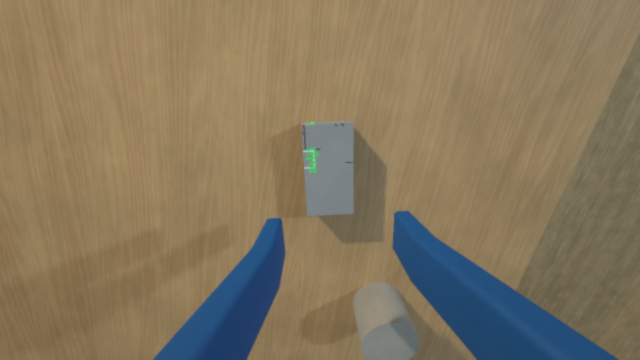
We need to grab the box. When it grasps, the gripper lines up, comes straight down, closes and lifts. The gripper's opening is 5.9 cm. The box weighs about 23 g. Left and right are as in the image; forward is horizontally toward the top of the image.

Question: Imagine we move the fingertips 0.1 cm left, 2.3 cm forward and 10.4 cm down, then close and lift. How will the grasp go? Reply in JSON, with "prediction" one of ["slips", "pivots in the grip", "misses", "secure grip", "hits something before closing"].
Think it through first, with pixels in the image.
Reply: Open fingertips: (295, 154) and (359, 150)
Their height above the table: 0.8 cm
Way in: clear.
The fingers overlap it by 1.8 cm from their tips.
Width at the pads: 4.2 cm
Once gripped, the pads press on it head-on.
Weight: about 23 g
Center of mass: (328, 168), 1.3 cm horizontally from the middle of where it's gripped
The pads can hold that.
Answer: {"prediction": "secure grip"}

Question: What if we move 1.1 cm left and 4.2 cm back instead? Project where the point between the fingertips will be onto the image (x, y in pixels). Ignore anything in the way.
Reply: (318, 297)

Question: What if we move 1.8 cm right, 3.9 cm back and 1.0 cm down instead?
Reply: (363, 280)

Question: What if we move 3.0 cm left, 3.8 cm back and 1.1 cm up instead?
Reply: (283, 308)

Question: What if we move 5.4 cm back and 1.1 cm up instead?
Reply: (338, 328)
